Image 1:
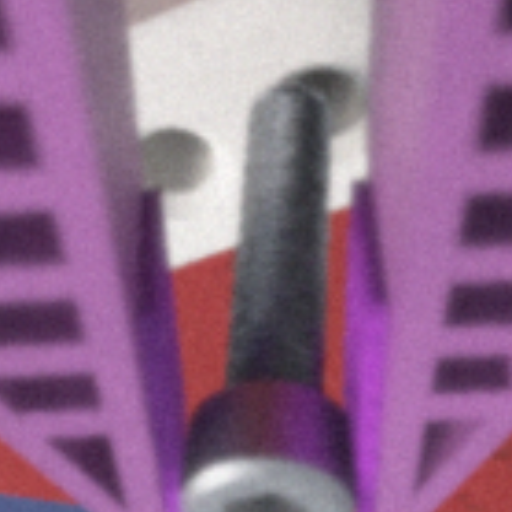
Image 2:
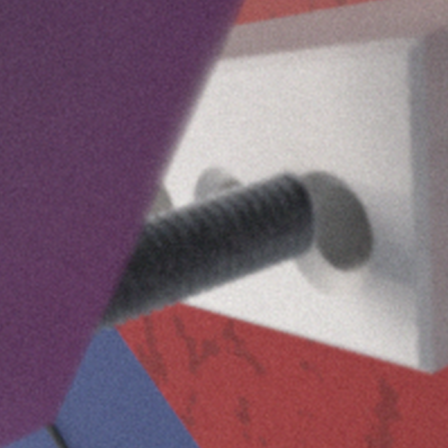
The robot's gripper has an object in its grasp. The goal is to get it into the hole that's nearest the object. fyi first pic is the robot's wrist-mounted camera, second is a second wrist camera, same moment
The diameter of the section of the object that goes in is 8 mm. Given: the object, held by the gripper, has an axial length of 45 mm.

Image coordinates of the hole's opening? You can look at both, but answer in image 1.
(323, 116)

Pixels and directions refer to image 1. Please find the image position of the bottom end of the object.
(290, 115)

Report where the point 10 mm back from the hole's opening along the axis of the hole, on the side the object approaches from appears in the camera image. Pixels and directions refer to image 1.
(331, 186)

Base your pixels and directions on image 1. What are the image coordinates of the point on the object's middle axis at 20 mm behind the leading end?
(281, 269)

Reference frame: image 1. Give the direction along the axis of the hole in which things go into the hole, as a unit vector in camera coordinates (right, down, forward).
[-0.06, -0.77, 0.63]

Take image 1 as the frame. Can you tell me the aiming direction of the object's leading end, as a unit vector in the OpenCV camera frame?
[0.03, -0.79, 0.62]

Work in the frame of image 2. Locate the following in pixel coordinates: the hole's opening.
(326, 236)

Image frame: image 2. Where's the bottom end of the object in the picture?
(295, 212)

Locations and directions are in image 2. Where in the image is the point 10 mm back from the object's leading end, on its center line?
(206, 244)

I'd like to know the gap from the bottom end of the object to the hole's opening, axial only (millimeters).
1.4 mm

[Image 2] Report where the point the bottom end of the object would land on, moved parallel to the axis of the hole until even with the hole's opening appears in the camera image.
(306, 208)

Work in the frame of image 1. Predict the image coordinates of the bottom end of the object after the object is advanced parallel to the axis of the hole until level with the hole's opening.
(289, 106)

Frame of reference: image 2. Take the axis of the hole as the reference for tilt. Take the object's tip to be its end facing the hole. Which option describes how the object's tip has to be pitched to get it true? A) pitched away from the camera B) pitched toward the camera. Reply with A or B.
A

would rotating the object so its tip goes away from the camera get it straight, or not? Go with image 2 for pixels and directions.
yes

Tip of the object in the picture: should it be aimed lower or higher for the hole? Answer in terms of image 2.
higher

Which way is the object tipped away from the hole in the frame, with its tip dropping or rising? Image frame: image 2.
dropping

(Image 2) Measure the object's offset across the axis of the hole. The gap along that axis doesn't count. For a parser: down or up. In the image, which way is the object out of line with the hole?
up

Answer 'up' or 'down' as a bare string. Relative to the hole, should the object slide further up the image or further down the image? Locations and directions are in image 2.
down

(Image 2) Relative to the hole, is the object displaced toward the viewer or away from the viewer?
Away from the viewer

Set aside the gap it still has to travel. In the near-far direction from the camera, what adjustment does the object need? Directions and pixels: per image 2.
Move it nearer the camera.
